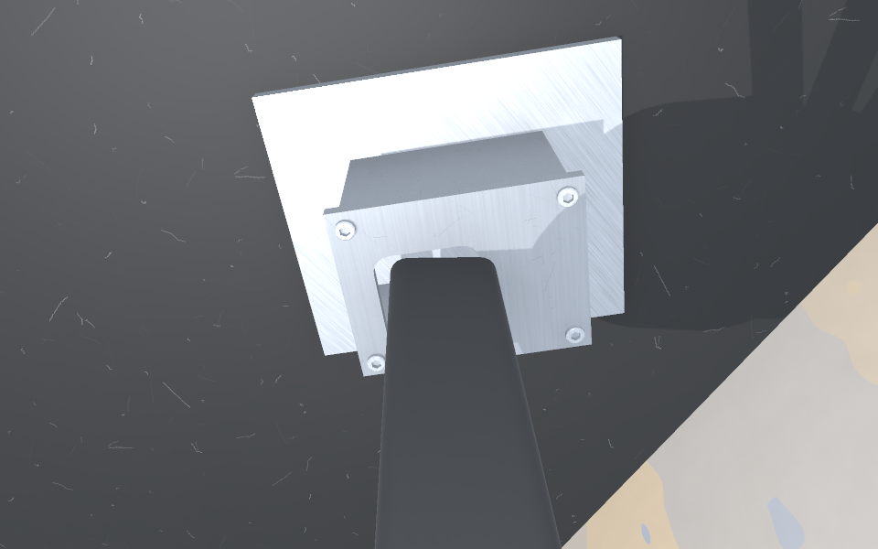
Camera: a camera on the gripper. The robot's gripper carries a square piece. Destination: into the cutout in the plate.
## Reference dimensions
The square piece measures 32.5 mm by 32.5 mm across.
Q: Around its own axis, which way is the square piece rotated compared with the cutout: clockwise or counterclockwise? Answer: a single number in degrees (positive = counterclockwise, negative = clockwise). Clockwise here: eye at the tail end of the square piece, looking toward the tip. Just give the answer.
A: -9
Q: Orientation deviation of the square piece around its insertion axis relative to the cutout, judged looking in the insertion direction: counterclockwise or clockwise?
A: clockwise
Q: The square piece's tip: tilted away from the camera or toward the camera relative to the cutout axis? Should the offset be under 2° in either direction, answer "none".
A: none
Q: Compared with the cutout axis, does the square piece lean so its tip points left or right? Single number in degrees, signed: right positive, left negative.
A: 0
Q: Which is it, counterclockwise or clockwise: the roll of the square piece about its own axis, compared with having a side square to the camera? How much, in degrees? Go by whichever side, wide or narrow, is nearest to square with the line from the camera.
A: Clockwise, 4°
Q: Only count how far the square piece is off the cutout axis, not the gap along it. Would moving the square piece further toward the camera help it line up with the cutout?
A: Yes
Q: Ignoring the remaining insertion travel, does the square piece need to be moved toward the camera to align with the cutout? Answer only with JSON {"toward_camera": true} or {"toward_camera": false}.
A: {"toward_camera": true}
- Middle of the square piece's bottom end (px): (443, 303)
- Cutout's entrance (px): (432, 297)
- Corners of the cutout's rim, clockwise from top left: (370, 259), (478, 243), (490, 333), (390, 347)
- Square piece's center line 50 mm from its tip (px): (451, 408)
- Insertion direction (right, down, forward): [-0.04, -0.49, 0.87]
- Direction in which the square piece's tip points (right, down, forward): [-0.04, -0.49, 0.87]
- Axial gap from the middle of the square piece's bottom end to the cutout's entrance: 2.3 mm
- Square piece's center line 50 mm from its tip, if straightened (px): (451, 408)
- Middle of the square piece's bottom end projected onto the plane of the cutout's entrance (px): (442, 299)
